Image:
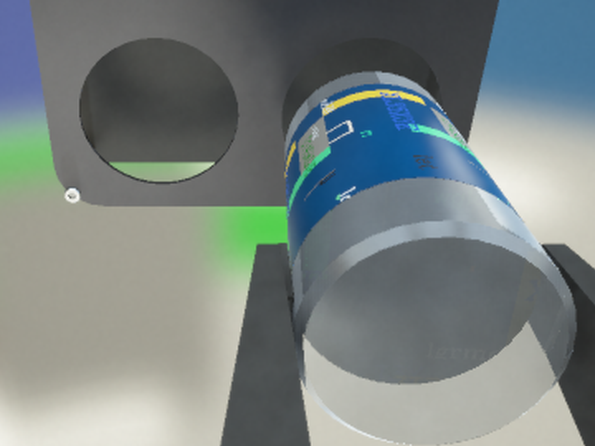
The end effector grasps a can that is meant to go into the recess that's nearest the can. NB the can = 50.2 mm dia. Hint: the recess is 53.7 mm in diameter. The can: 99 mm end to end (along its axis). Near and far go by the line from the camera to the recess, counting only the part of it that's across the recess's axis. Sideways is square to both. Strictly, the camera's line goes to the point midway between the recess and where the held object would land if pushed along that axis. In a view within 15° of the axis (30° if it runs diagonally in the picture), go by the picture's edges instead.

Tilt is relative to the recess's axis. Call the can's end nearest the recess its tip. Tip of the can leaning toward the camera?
No
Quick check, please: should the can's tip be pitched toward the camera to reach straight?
Yes
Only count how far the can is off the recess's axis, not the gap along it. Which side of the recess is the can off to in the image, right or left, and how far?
Left, 3 mm
